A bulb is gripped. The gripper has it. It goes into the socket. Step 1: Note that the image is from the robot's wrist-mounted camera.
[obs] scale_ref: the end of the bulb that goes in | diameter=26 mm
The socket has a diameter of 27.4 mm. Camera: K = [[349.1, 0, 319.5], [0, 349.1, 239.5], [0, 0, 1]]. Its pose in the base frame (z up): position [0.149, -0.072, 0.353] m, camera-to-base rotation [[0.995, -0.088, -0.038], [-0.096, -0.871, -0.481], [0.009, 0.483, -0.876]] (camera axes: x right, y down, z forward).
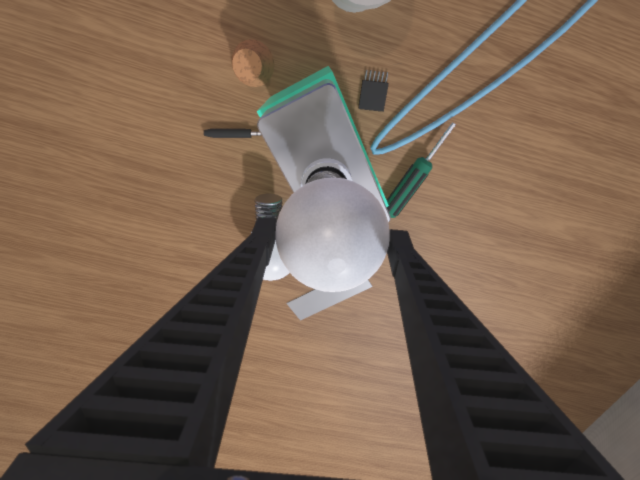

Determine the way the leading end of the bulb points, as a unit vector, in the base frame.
[-0.03, 0.02, -1.00]

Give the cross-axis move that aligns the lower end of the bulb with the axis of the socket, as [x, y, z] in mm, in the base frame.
[0.9, 0.6, 0.0]

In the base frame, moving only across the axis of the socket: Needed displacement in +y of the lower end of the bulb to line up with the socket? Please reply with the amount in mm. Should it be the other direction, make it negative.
1

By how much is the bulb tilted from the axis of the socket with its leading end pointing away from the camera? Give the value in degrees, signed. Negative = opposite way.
-1

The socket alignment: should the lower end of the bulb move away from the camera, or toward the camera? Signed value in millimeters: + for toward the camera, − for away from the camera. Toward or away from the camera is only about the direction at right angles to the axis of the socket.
1

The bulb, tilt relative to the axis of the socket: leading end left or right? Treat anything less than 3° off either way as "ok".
ok

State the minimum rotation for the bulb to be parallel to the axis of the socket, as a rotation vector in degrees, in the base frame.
[-1, -2, 0]

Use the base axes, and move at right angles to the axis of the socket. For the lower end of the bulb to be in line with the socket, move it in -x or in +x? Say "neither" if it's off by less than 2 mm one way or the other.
neither
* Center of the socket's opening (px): (326, 187)
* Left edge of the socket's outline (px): (304, 189)
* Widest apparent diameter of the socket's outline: 44 px
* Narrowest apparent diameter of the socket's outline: 41 px
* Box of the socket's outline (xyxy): [304, 166, 348, 207]
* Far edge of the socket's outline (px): (328, 207)
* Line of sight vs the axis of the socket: 20°
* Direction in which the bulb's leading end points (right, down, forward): [-0.04, -0.49, 0.87]
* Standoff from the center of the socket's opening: 2 mm
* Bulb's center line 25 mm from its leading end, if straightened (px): (326, 205)
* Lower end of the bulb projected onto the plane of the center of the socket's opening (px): (325, 188)
